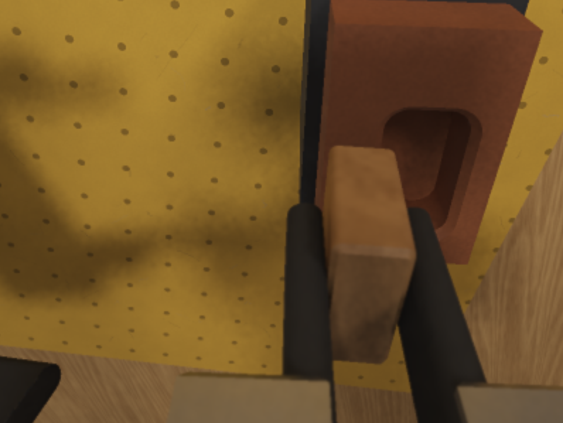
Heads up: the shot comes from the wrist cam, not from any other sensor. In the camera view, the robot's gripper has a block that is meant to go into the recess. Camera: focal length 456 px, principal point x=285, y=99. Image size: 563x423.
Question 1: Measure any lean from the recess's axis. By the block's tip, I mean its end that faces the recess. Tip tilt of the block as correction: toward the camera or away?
As correction, the tip should be tilted 1.9° away from the camera.

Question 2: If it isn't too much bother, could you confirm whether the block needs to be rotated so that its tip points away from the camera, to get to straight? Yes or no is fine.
Yes

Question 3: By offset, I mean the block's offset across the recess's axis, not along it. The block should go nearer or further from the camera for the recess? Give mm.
Further, 11.5 mm.

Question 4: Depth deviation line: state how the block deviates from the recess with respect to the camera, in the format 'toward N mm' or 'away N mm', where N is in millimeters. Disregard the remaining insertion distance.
toward 11.5 mm

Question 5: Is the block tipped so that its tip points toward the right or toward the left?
Its tip points toward the right.

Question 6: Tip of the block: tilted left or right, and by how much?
Right by 2.7°

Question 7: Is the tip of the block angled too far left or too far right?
Too far right

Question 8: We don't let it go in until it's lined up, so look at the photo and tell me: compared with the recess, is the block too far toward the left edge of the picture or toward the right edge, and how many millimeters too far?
Toward the left edge, 13.1 mm

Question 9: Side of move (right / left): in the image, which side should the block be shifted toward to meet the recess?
Right
